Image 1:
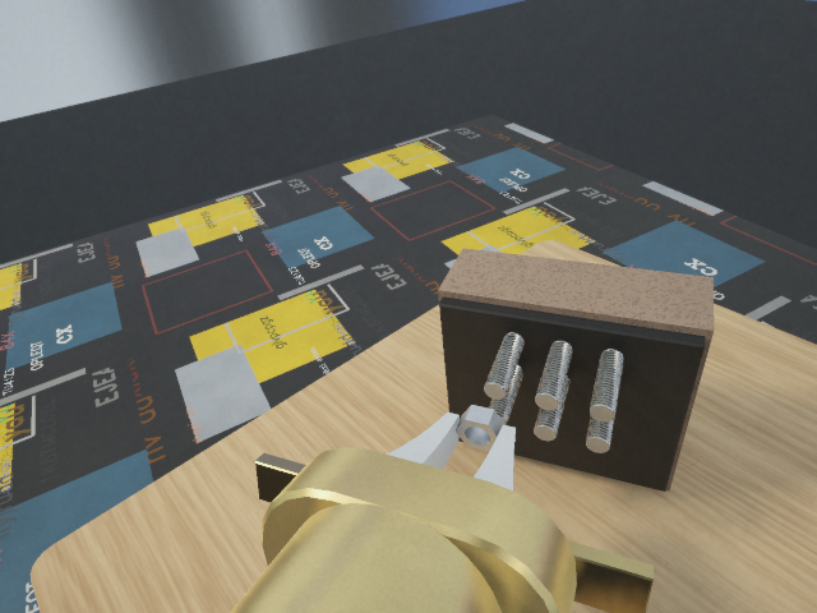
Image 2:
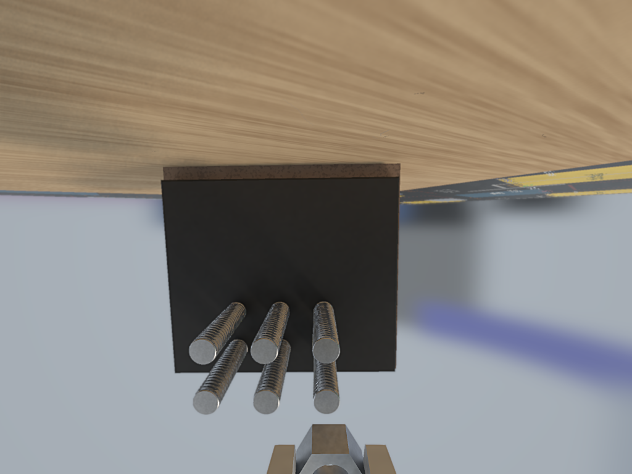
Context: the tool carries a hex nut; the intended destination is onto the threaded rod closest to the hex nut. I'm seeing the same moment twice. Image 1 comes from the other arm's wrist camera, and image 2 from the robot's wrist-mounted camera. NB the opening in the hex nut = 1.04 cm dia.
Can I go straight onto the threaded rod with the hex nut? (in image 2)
Yes. It's lined up and straight, so slide it straight on.
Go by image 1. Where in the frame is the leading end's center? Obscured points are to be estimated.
[483, 420]
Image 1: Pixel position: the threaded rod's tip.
[494, 391]
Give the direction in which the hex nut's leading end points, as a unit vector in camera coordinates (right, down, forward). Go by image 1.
[0.38, -0.59, 0.72]
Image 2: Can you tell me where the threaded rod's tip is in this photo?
[326, 402]
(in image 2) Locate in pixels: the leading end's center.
[328, 448]
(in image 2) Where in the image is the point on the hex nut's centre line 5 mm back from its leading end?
[329, 468]
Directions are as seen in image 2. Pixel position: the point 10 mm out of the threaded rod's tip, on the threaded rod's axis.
[327, 428]
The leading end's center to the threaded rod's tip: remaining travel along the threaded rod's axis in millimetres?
16.5 mm
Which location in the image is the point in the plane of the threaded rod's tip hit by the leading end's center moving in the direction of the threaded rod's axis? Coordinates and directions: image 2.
[326, 402]
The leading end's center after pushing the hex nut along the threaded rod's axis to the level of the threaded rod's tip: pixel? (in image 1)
[494, 391]
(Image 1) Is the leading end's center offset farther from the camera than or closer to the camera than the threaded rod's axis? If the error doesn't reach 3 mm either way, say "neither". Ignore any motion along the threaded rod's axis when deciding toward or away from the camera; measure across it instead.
neither
